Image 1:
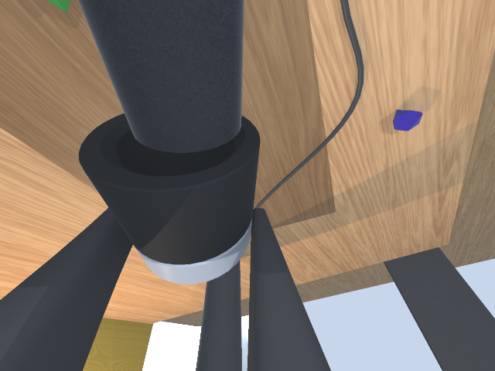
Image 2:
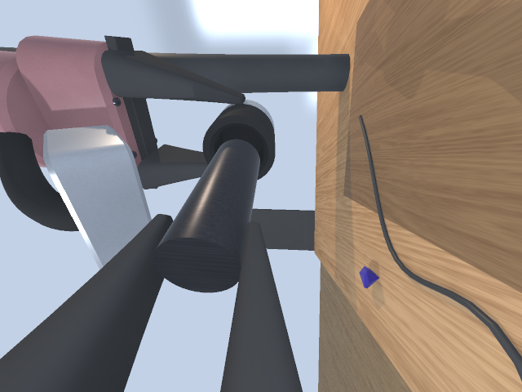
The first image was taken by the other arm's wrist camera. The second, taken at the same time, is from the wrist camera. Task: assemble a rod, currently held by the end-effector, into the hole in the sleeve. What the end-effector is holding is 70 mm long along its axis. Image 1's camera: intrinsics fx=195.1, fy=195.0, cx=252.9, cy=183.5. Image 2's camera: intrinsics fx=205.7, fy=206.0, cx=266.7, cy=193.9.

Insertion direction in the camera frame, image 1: [-0.07, 0.74, 0.67]
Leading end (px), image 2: [238, 160]
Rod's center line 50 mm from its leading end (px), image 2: [216, 220]
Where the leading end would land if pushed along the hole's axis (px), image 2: [238, 158]
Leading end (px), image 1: [189, 122]
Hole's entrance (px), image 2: [239, 153]
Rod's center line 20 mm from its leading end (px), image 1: [170, 11]
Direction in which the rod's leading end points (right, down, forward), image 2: [0.05, -0.57, 0.82]

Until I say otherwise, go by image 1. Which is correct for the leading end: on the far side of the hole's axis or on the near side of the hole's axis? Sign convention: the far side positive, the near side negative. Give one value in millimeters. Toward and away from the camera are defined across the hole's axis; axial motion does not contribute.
-1

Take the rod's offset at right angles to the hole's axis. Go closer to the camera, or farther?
Farther.
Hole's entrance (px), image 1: [178, 133]
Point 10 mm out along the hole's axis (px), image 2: [236, 160]

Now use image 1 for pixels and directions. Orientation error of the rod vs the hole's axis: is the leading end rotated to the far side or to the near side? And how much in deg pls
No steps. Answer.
Far side, 2 degrees

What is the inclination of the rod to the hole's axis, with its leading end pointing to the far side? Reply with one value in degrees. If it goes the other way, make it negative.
+2
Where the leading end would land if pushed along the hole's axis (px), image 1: [191, 134]

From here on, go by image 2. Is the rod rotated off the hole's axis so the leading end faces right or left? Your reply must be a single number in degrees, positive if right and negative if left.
+2

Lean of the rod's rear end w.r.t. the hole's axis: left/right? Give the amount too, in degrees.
Left, 2 degrees
